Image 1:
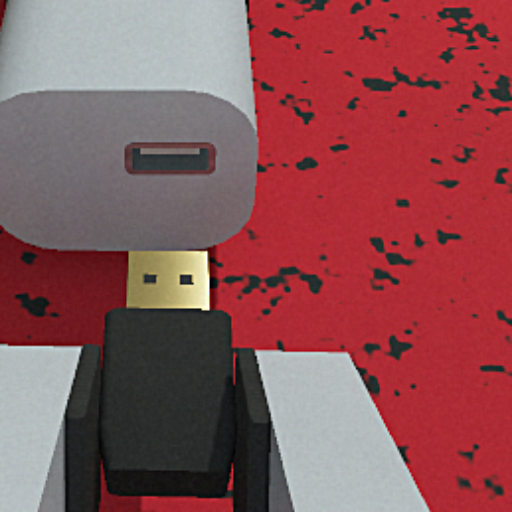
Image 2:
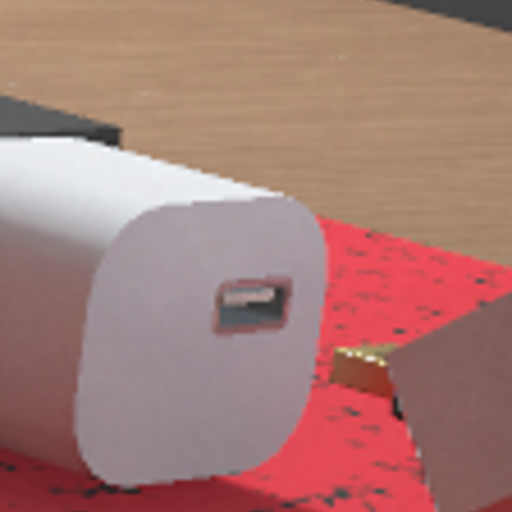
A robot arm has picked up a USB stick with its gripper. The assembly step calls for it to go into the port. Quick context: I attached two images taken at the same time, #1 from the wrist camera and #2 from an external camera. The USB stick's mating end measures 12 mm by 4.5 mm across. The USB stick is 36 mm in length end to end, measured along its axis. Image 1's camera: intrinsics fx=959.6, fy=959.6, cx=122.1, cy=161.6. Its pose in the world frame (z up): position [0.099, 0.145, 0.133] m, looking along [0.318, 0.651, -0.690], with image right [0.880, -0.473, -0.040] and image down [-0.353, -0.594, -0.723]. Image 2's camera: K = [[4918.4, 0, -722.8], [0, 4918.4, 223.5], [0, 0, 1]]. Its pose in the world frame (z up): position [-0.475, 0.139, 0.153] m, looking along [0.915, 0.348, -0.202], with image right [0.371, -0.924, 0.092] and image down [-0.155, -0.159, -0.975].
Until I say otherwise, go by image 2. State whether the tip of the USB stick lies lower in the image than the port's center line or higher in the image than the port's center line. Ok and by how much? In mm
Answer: Lower, 2.9 mm
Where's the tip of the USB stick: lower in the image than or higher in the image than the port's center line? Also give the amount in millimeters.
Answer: Lower, 2.9 mm
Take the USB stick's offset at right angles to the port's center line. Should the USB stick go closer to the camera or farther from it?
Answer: Closer
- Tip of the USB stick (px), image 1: (168, 259)
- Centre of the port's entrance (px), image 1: (170, 159)
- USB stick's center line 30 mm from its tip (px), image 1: (167, 437)
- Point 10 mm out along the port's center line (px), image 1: (169, 203)
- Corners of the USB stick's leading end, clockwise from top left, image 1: (128, 249), (208, 250), (207, 270), (128, 269)
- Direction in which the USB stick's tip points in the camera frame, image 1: [0.04, -0.68, 0.73]
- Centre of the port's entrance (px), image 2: (252, 305)
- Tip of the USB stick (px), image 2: (361, 362)
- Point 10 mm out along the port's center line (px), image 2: (311, 323)
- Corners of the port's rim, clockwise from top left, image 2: (222, 289), (286, 284), (281, 321), (217, 327)
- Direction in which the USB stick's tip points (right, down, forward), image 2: [-0.61, -0.21, 0.77]
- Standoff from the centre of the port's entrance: 18.9 mm
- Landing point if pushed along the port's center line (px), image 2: (248, 328)
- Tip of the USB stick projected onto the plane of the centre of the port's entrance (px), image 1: (169, 172)
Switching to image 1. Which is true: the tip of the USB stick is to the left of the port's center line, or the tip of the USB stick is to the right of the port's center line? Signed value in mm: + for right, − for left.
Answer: -0.1
